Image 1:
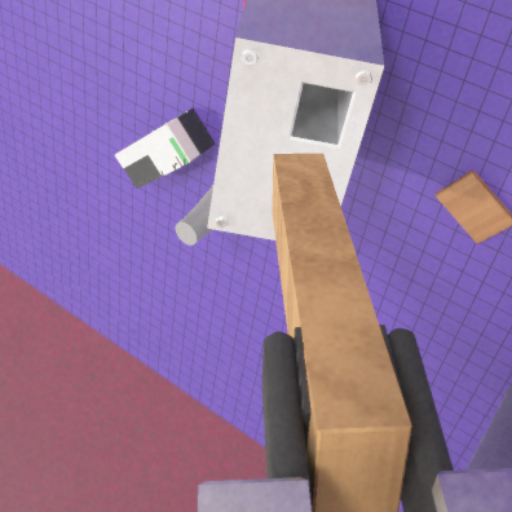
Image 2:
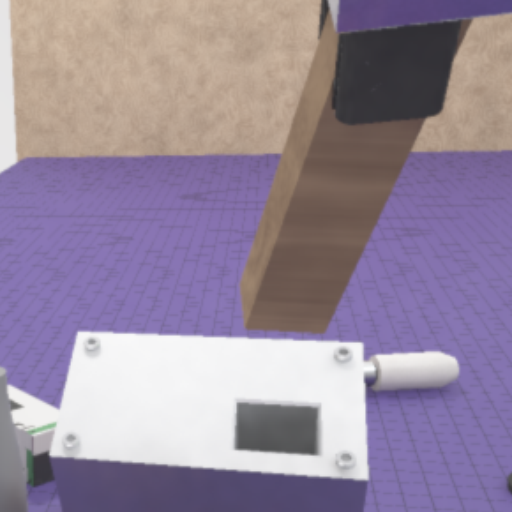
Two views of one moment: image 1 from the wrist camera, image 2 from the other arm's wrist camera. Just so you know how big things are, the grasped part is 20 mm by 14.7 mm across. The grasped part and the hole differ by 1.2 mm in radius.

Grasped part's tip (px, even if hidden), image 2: (280, 309)
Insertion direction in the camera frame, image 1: [0.08, -0.60, 0.80]
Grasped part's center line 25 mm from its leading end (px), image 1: (306, 227)
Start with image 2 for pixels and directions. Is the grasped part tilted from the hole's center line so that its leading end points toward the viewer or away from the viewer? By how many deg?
6° away
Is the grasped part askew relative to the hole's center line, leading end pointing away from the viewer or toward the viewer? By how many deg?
6° away
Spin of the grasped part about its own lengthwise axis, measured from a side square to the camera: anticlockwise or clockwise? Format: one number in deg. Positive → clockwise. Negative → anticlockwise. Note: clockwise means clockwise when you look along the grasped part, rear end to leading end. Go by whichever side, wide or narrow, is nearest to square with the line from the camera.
-23
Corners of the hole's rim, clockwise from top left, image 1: (303, 84), (353, 93), (338, 146), (291, 137)
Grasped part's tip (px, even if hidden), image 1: (297, 183)
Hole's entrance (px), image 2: (276, 426)
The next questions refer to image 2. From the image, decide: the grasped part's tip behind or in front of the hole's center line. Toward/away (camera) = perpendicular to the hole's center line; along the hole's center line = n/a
Behind
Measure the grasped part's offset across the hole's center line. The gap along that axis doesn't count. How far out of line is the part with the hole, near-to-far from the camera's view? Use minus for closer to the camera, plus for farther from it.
+7 mm
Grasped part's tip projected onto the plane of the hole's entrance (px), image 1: (302, 112)
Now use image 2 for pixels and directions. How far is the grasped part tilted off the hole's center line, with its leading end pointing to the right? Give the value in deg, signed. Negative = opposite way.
-12
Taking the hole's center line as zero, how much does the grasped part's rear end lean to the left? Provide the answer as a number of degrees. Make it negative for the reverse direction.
-12
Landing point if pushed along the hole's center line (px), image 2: (277, 407)
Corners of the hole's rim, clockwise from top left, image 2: (236, 400), (318, 404), (318, 453), (233, 447)
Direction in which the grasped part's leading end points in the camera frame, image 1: [-0.06, -0.43, 0.90]
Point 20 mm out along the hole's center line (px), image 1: (320, 149)
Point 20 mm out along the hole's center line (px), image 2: (278, 378)
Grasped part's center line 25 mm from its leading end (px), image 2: (306, 244)
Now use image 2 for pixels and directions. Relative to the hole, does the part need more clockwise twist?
Yes.
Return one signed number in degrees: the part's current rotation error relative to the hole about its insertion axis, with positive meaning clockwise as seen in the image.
-9
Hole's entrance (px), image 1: (321, 116)
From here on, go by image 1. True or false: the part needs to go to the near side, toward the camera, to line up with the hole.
False
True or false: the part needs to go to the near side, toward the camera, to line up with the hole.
False
